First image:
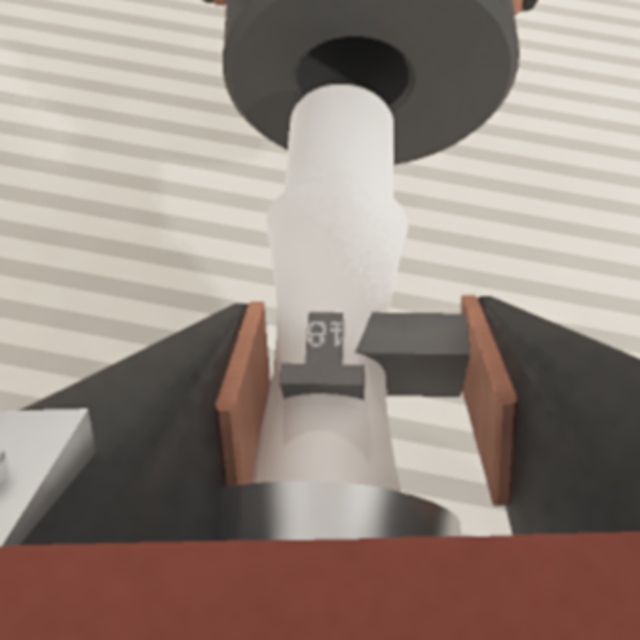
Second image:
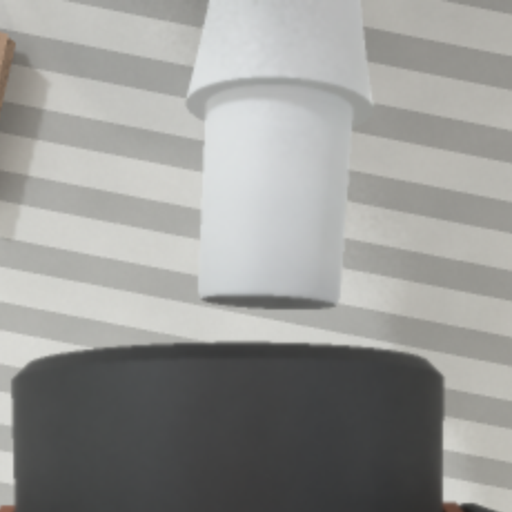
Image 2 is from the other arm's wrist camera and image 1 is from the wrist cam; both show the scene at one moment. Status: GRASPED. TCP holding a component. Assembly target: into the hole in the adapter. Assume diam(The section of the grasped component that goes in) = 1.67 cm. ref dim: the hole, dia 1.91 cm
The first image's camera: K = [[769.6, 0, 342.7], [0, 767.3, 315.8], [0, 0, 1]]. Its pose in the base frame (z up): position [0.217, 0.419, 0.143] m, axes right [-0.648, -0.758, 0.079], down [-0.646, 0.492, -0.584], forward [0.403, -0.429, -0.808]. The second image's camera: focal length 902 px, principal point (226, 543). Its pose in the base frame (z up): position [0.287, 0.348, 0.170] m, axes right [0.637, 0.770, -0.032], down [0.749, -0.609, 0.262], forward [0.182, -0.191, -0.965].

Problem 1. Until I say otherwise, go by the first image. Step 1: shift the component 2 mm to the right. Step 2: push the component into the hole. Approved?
No. Tilt the component's rear end 3° to the right and 5° away from the viewer, pivoting on its leading end. Then make that move, and slide it straight in.
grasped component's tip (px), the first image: (342, 121)
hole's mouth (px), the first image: (353, 82)
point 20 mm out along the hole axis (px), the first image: (355, 181)
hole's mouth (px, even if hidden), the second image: (252, 368)
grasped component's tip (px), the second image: (268, 302)
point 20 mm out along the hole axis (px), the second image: (251, 194)
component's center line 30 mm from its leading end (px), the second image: (283, 28)
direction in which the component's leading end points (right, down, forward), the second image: [-0.05, 0.99, 0.16]
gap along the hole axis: 8 mm
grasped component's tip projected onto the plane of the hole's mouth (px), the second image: (268, 369)
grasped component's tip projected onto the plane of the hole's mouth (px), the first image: (341, 85)
